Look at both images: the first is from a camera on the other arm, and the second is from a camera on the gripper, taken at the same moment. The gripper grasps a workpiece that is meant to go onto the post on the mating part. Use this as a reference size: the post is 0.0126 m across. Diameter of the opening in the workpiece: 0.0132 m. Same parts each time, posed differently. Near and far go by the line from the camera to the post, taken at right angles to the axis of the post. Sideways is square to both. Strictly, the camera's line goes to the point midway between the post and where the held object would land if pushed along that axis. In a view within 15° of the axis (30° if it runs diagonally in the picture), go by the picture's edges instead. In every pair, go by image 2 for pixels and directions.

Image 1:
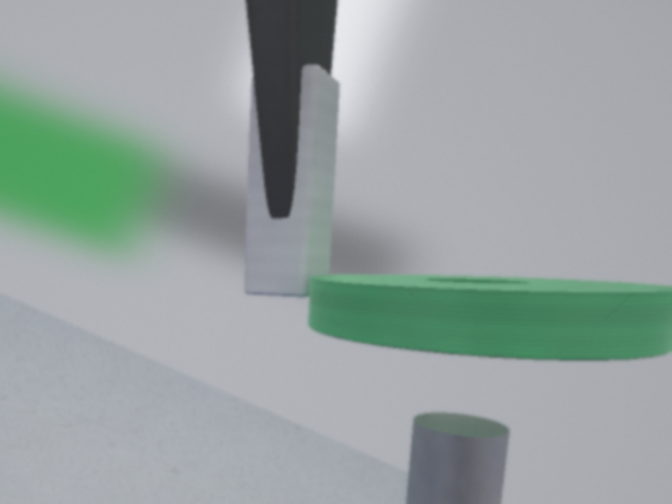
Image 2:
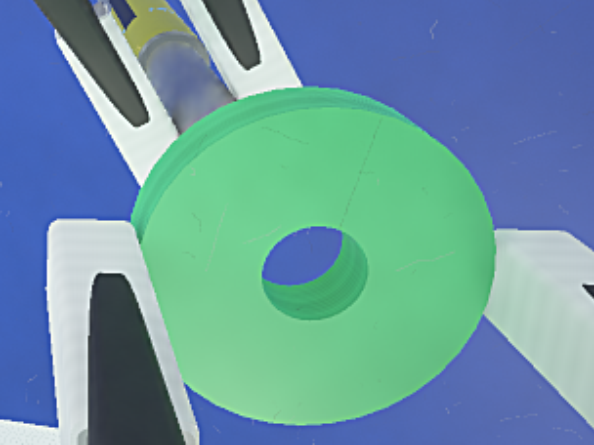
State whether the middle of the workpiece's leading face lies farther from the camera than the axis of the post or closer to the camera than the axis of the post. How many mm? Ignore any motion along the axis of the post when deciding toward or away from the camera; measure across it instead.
0.0 mm
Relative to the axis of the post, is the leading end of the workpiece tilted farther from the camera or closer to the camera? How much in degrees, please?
0°
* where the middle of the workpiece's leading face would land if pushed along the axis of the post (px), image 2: (259, 193)

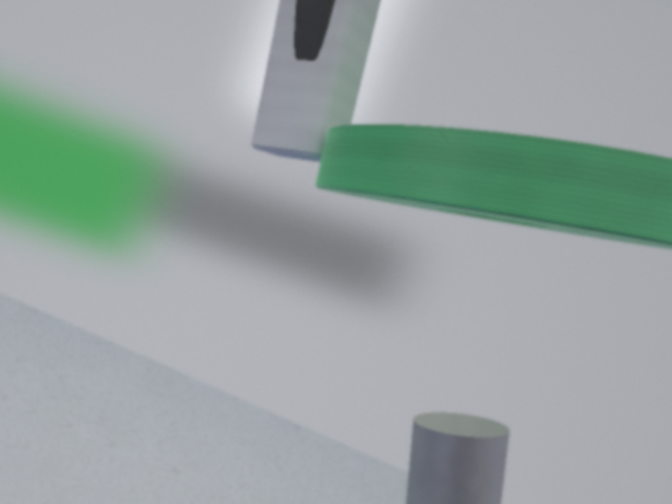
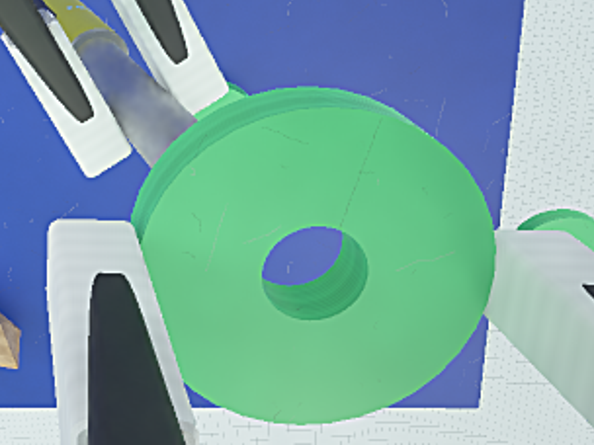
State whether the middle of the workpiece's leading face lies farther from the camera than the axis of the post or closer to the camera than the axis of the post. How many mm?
4.7 mm closer
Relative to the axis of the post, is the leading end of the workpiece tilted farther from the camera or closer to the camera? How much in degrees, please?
8° farther
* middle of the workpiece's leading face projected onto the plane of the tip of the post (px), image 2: (198, 147)

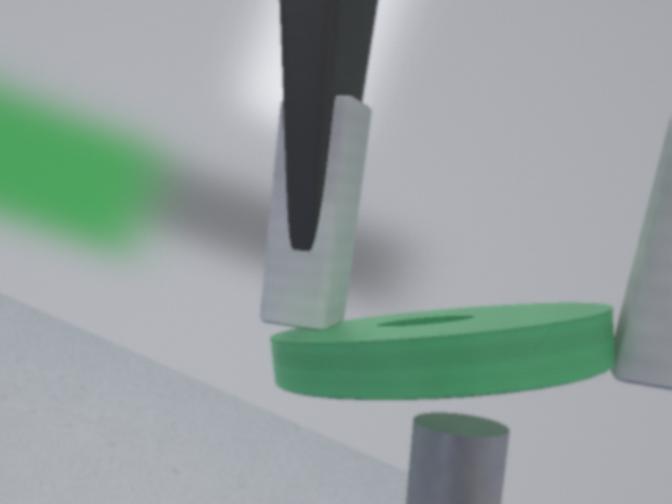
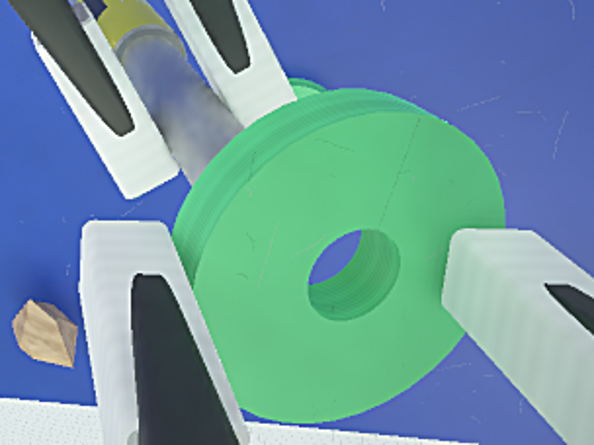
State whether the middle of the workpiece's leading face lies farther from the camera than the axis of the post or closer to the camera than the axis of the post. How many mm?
3.2 mm farther
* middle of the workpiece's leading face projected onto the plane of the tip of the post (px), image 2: (293, 211)

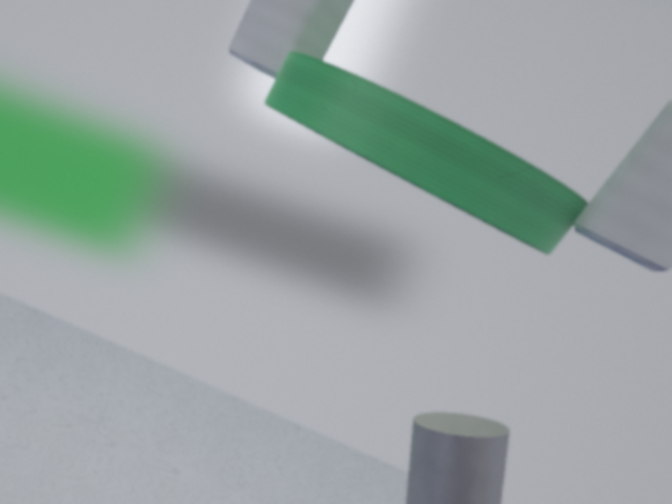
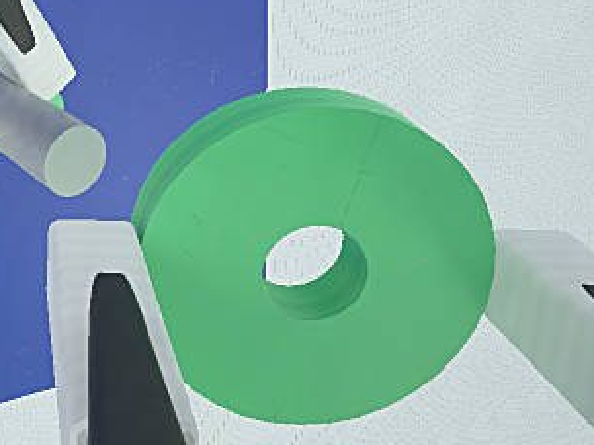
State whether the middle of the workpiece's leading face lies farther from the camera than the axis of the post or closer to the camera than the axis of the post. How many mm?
8.5 mm farther
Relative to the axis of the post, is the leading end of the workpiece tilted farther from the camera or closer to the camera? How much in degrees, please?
24° farther
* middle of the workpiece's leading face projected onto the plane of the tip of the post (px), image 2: (127, 145)

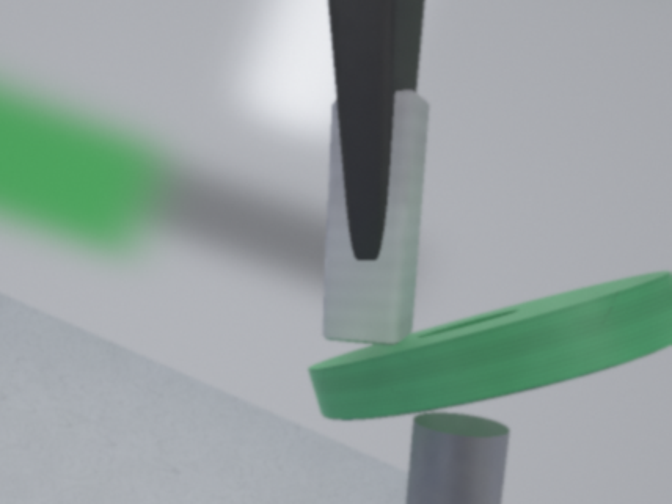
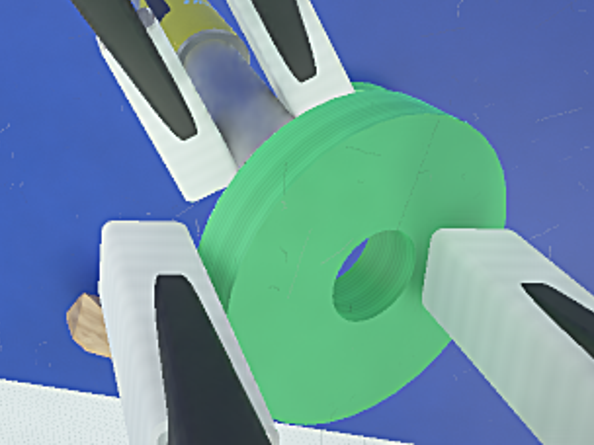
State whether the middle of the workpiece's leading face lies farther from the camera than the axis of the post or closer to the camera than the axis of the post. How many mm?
2.9 mm closer
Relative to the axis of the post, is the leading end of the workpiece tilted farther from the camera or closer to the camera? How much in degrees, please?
13° closer
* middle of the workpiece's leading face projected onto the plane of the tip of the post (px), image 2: (308, 208)
